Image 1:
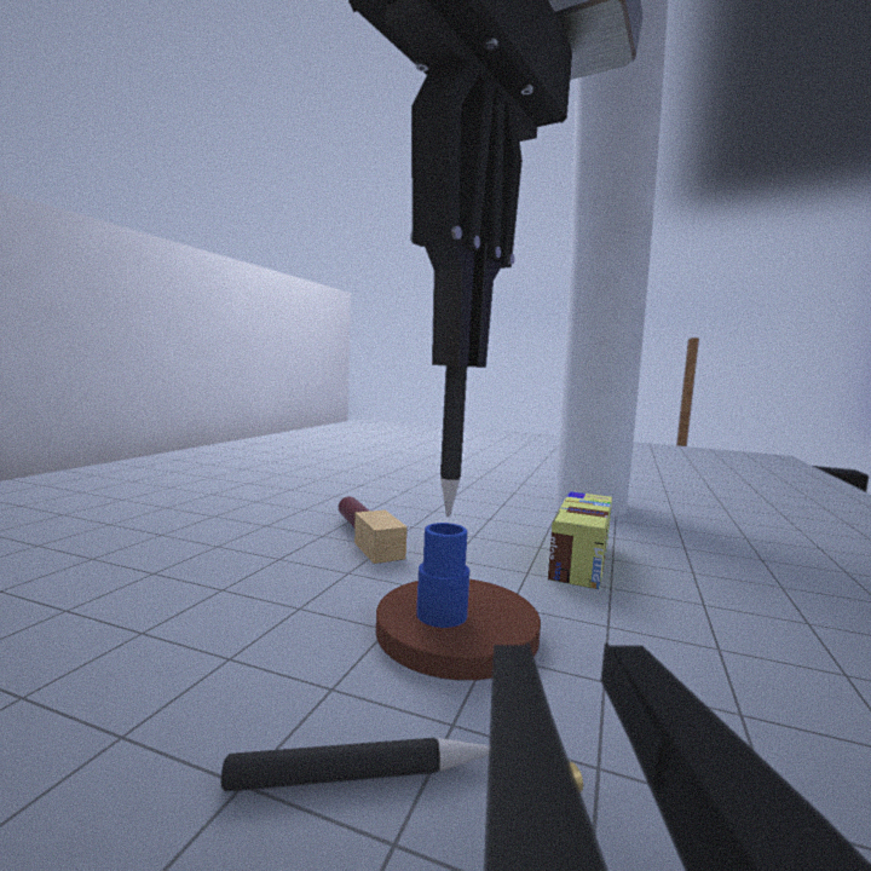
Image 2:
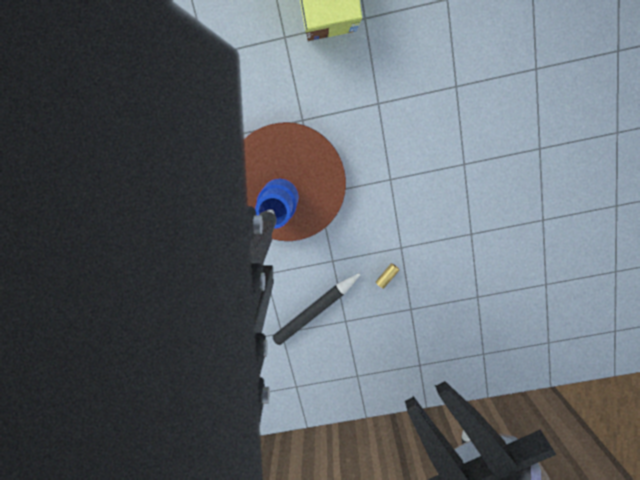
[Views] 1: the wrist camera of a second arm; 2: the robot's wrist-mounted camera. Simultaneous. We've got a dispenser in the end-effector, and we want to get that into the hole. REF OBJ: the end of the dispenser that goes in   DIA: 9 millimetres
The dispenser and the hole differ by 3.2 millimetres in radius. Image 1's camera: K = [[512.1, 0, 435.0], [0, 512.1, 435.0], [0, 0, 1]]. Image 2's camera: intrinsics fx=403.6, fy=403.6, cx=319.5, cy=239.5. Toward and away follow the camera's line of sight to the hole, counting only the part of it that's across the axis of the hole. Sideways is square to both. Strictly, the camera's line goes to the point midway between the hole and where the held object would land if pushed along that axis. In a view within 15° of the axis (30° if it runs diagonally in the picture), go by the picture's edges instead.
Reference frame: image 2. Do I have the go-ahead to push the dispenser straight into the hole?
Yes. It's lined up and straight, so guide it straight in.
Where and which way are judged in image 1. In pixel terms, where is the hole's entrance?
(446,529)
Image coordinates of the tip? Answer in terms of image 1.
(448,516)
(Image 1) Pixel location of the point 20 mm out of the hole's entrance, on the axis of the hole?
(448,485)
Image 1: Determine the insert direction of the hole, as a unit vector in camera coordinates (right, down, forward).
[-0.05, 0.99, 0.14]
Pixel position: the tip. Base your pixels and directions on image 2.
(271,211)
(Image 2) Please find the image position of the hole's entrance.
(272,211)
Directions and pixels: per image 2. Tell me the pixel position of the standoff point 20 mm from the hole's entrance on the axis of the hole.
(268,221)
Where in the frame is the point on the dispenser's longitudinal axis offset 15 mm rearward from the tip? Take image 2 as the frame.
(267,218)
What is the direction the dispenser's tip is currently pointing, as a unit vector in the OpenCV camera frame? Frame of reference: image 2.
[0.00, -0.30, 0.95]
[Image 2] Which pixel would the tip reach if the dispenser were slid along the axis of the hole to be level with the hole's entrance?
(272,209)
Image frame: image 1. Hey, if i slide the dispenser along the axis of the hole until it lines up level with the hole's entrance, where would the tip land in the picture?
(447,528)
